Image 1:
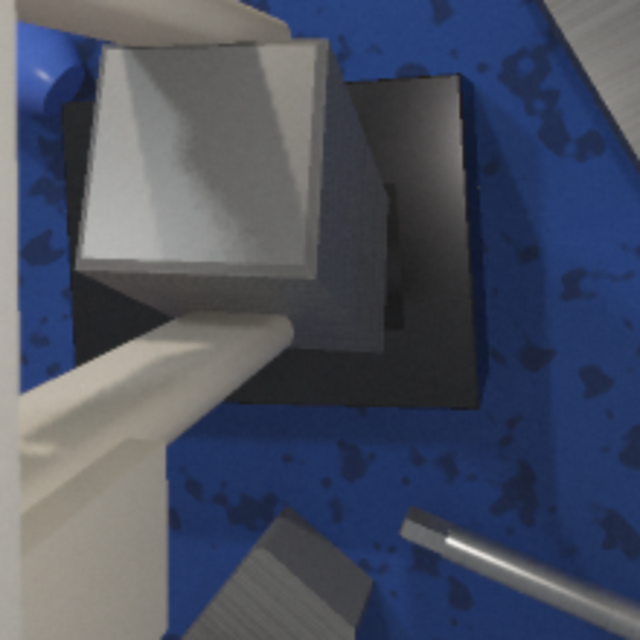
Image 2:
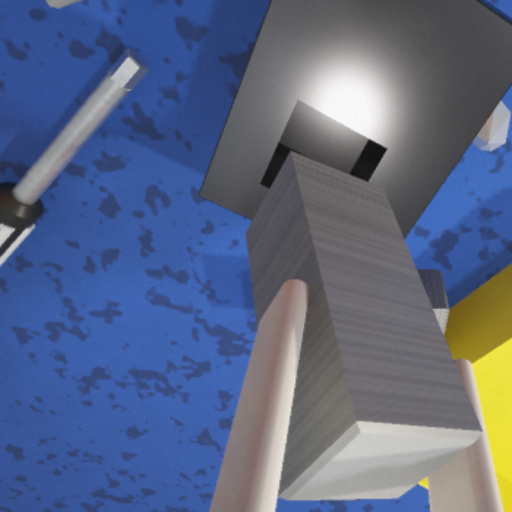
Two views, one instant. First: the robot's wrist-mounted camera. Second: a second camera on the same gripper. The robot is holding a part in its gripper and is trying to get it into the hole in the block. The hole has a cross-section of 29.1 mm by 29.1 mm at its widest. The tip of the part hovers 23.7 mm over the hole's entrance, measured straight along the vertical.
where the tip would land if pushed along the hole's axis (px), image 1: (335, 257)
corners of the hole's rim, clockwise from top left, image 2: (297, 99), (387, 148), (343, 224), (259, 184)
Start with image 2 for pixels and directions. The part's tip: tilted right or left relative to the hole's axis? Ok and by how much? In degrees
left, 16°
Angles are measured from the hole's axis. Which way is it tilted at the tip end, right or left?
left
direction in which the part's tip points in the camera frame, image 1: [0.25, 0.30, 0.92]
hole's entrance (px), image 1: (328, 257)
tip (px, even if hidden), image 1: (309, 272)
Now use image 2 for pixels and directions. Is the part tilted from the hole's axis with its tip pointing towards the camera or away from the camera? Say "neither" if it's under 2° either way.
towards
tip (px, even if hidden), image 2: (313, 207)
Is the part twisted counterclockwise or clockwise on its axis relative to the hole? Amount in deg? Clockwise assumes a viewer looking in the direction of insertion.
clockwise, 3°
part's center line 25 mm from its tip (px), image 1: (282, 243)
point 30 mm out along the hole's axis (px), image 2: (313, 214)
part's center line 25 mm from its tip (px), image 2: (330, 274)
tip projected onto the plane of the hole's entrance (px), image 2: (320, 171)
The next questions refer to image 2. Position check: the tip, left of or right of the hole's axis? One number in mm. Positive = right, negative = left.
-0.3
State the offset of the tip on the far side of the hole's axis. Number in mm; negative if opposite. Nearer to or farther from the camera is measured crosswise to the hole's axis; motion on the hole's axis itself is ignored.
1.5
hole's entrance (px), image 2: (322, 166)
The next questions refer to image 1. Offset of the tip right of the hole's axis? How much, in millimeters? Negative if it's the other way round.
1.5
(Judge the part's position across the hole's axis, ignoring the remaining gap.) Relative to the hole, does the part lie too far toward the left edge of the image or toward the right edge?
It lies too far toward the right edge.
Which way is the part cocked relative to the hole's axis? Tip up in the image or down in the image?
down
